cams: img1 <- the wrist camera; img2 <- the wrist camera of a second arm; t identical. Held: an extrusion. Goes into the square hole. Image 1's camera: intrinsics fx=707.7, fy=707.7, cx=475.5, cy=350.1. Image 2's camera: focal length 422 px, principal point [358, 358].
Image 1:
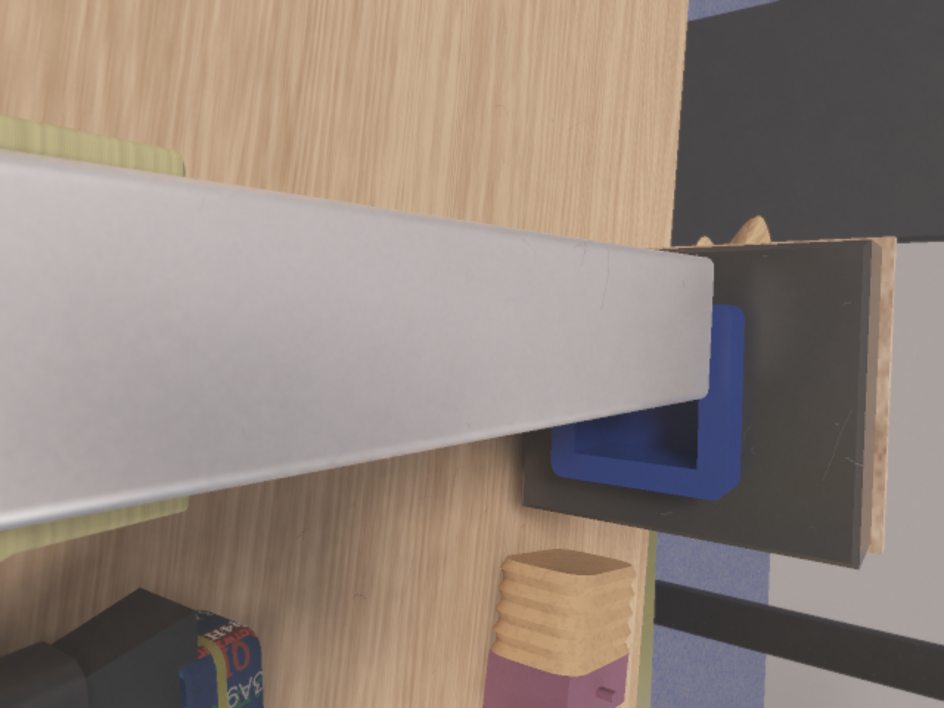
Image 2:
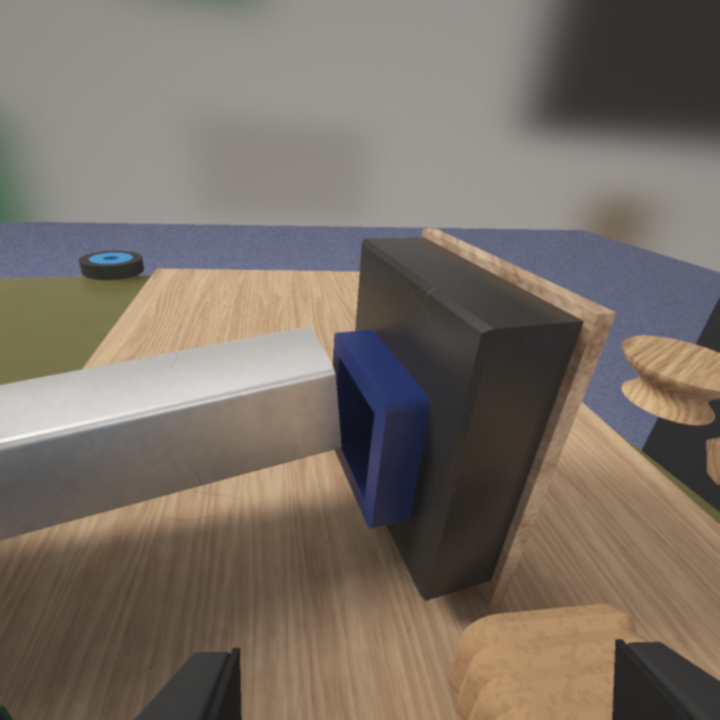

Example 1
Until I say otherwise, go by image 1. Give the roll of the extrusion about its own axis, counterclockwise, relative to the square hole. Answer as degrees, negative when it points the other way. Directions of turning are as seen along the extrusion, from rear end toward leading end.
-1
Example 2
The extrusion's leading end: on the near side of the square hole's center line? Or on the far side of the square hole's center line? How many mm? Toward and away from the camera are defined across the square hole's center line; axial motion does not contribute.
near side, 7 mm
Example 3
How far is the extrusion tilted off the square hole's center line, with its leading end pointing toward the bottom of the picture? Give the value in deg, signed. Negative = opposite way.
2
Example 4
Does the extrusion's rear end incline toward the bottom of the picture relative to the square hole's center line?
no
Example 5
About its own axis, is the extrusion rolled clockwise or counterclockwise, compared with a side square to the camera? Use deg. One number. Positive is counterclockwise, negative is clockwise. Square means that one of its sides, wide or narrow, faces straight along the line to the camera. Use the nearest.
-3
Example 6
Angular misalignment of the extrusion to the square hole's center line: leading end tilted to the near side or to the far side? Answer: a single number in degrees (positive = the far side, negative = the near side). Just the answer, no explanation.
-7
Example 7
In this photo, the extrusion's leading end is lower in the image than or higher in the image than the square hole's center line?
higher
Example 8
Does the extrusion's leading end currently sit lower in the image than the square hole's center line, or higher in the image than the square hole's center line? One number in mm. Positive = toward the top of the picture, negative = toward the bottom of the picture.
15
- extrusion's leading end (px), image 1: [646, 326]
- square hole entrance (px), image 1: [633, 396]
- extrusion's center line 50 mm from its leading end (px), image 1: [503, 327]
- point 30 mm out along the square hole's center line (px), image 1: [575, 411]
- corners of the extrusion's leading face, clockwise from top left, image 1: [592, 260], [714, 257], [707, 400], [587, 386]
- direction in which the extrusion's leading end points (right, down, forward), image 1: [0.67, -0.03, 0.74]
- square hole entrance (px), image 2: [351, 425]
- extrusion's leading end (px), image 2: [325, 385]
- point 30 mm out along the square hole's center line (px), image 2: [247, 441]
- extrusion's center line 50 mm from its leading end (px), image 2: [158, 423]
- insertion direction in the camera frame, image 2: [0.94, -0.10, 0.32]
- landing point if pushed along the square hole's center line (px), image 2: [336, 384]
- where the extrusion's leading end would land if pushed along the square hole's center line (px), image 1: [652, 325]
